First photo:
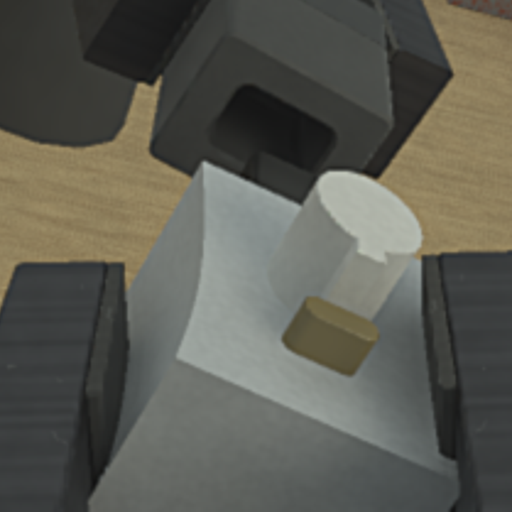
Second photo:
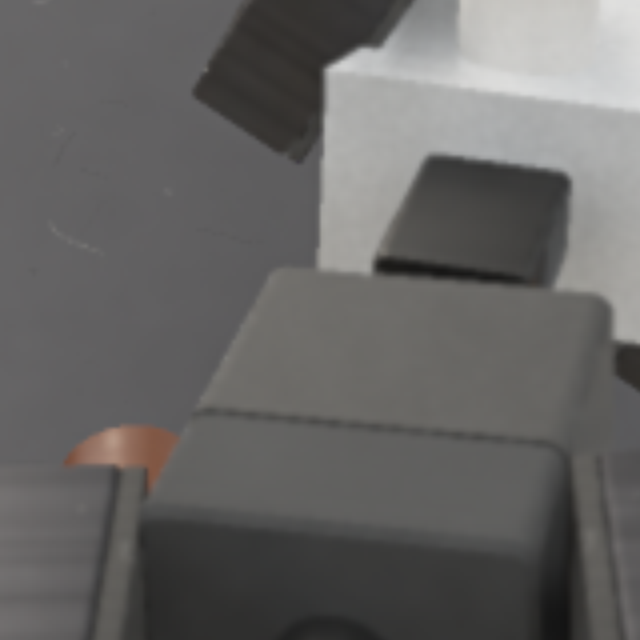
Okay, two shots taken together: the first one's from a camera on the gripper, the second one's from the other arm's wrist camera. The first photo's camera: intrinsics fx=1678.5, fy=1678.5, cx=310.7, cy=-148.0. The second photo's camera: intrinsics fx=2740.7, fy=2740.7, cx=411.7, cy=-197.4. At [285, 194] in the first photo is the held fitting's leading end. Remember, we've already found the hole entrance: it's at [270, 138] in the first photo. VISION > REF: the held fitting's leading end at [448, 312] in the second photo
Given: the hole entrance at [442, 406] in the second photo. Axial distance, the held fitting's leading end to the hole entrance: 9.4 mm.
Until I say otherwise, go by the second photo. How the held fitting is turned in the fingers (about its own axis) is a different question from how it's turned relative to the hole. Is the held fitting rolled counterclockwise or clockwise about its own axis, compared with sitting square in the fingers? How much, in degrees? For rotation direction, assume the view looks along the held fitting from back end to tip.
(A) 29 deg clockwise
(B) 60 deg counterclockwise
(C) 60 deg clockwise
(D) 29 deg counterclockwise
A
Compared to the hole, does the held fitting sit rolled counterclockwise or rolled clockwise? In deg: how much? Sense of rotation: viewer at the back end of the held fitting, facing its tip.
counterclockwise, 4 deg
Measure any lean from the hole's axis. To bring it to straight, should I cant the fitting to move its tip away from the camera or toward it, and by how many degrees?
Tip away from the camera, 2°
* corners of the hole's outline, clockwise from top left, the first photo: [242, 82], [338, 134], [297, 194], [201, 142]
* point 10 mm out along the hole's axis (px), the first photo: [267, 194]
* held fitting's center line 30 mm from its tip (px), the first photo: [274, 418]
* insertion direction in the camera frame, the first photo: [0.00, -0.34, 0.94]
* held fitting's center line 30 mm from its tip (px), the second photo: [538, 108]
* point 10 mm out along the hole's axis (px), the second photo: [478, 316]
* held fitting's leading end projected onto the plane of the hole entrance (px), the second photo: [413, 396]
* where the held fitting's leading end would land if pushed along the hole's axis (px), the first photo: [287, 143]
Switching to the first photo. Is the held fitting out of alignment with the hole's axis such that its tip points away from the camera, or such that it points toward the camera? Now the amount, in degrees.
toward, 1 deg
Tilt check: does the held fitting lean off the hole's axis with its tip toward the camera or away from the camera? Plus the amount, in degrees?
toward, 1 deg
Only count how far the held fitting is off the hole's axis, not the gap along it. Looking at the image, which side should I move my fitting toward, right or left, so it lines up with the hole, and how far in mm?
Left, 1.6 mm
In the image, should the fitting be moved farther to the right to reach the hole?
No
